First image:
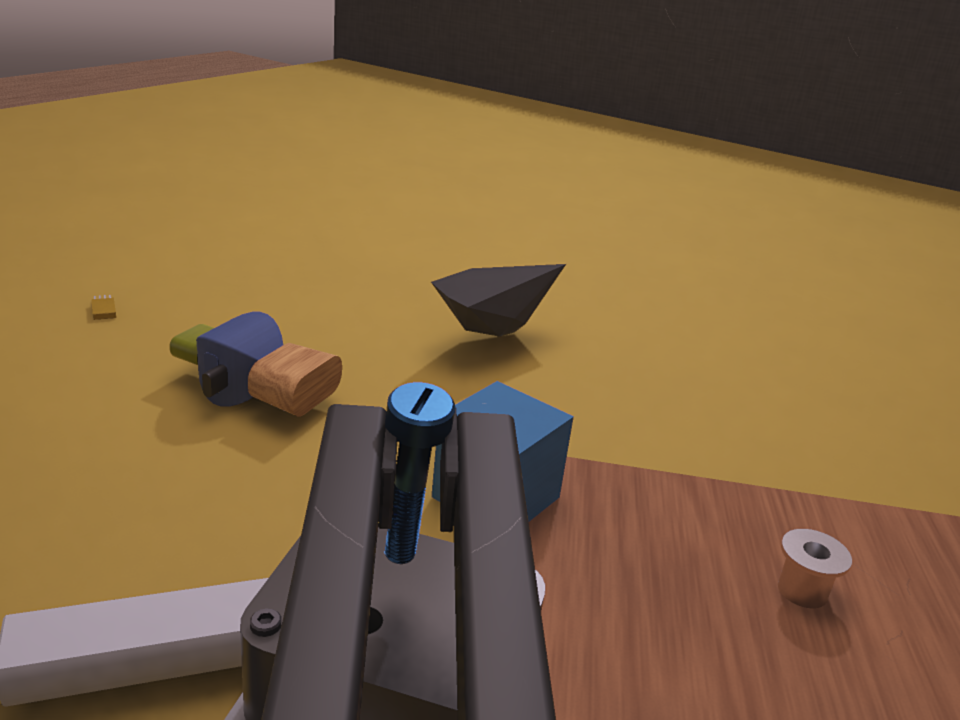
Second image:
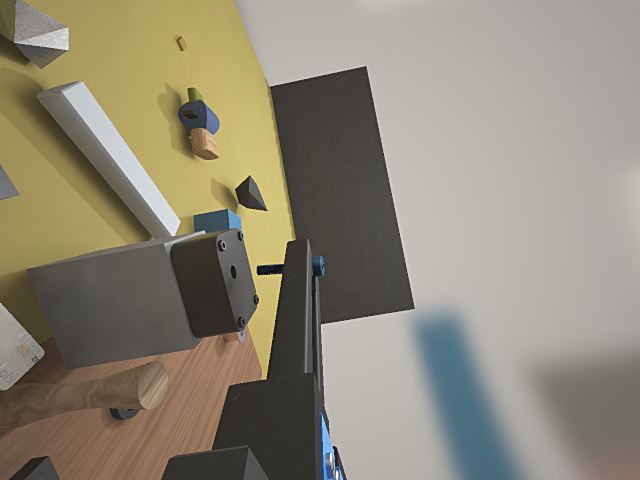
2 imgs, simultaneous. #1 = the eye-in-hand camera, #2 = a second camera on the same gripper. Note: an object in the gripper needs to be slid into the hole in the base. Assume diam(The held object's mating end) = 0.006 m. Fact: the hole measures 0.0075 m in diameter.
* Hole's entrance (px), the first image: (363, 620)
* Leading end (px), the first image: (400, 553)
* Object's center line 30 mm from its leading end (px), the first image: (417, 433)
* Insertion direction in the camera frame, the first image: [-0.10, 0.88, 0.47]
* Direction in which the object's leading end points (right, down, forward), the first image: [-0.15, 0.81, 0.57]
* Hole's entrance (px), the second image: (233, 272)
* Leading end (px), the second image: (258, 270)
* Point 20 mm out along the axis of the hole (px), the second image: (269, 265)
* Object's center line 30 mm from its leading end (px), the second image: (310, 267)
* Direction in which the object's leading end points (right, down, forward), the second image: [-0.99, 0.07, 0.13]
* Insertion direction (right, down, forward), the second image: [-0.98, 0.18, 0.05]
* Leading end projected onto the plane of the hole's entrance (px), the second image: (240, 273)
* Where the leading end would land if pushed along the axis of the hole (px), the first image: (397, 594)
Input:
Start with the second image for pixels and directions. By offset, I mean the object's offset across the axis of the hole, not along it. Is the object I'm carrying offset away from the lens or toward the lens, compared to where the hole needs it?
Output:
It's offset away from the lens.
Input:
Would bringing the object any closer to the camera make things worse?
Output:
No
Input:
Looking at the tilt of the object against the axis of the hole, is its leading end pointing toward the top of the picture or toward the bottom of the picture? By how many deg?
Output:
Up, 6°
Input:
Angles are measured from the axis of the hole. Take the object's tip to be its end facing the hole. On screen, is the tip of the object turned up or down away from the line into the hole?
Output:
up
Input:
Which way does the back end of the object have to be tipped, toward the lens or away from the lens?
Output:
Away from the lens
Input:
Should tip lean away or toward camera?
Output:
toward
